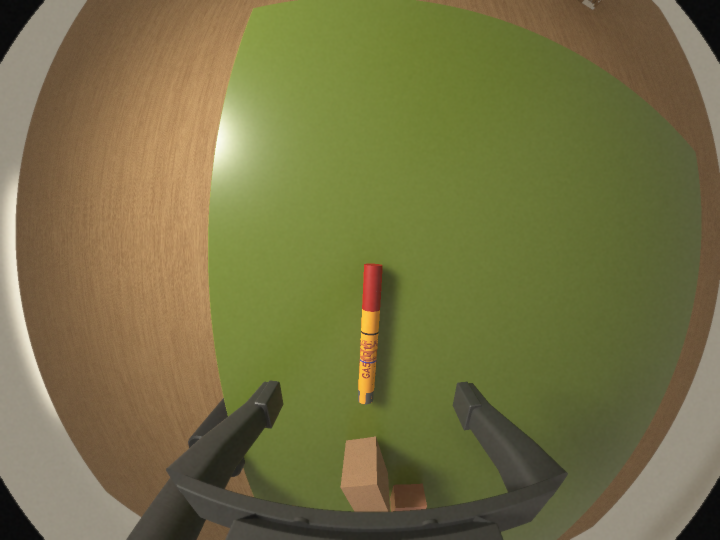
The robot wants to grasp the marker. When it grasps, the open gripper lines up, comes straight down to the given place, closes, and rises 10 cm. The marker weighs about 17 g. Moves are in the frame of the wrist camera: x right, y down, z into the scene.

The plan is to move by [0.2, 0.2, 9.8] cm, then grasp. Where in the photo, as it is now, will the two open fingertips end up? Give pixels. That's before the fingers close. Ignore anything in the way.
[315, 345] and [419, 346]

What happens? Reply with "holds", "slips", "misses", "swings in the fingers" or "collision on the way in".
misses

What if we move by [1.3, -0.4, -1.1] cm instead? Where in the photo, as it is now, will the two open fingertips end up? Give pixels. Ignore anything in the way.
[299, 398] and [485, 393]

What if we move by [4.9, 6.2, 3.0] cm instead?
[369, 449] and [490, 437]
